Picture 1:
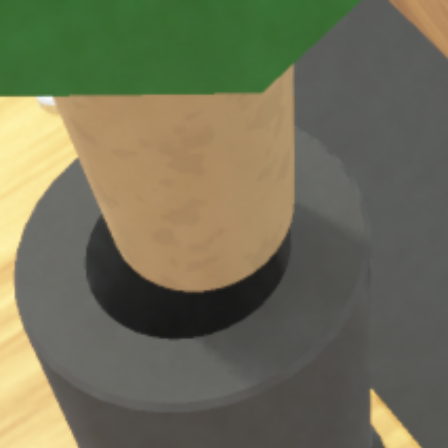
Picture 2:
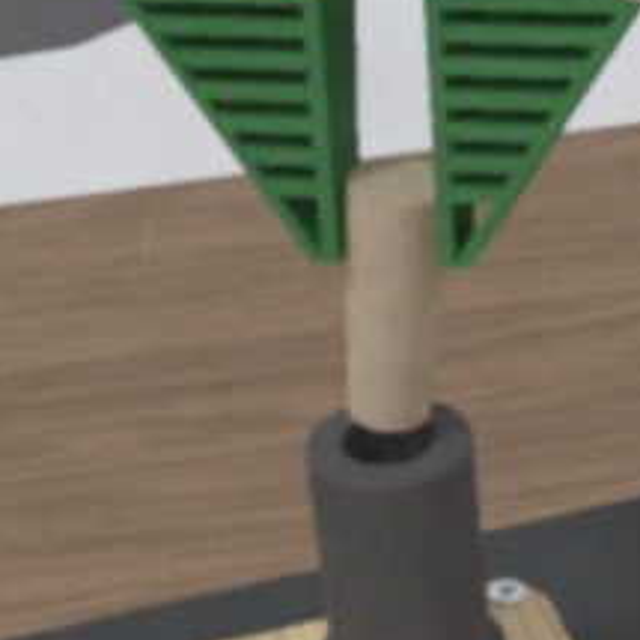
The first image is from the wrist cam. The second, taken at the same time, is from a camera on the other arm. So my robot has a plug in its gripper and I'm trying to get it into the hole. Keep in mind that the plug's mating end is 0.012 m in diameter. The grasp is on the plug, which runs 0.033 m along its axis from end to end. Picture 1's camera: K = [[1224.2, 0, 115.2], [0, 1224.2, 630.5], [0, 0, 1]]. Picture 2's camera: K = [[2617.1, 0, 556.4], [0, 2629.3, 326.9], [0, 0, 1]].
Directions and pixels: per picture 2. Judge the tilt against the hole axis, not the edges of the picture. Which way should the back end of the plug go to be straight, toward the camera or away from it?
Away from the camera, by 2°.
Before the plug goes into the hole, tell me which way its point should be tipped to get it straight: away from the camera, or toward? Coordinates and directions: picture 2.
Toward
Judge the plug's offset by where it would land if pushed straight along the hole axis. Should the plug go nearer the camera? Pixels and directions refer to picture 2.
Yes
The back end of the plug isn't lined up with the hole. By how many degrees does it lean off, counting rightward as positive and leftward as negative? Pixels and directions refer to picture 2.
+7°
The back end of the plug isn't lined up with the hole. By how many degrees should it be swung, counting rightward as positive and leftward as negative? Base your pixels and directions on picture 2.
-7°
